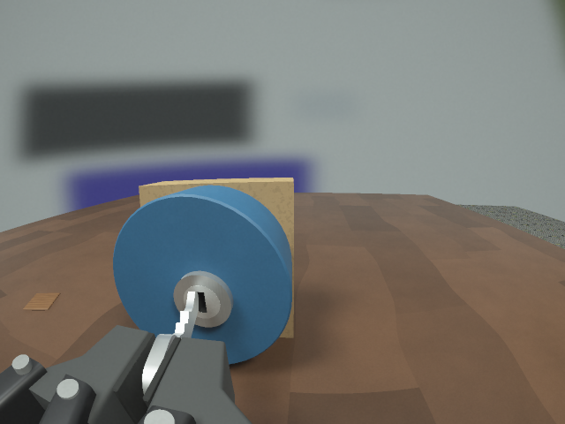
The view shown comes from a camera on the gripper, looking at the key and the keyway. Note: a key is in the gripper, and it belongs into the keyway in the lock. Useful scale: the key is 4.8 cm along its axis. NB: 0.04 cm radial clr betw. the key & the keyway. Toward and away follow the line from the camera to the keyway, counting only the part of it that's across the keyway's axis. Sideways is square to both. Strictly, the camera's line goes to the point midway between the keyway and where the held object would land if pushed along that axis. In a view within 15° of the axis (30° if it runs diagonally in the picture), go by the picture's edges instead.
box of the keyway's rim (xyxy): [195, 291, 207, 312]
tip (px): (194, 295)
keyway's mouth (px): (201, 302)
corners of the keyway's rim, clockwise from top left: (195, 291), (204, 292), (207, 312), (199, 312)

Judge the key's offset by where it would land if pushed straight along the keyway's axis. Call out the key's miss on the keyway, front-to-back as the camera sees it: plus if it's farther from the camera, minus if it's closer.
-2.0 mm

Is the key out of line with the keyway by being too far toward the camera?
Yes
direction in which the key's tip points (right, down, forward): [-0.12, -0.24, 0.96]

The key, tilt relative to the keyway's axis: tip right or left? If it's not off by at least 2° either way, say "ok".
left
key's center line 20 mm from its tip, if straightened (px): (172, 328)

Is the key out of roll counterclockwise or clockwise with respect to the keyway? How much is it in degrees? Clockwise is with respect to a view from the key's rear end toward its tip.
clockwise, 1°
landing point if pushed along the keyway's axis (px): (196, 293)
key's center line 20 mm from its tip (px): (182, 332)
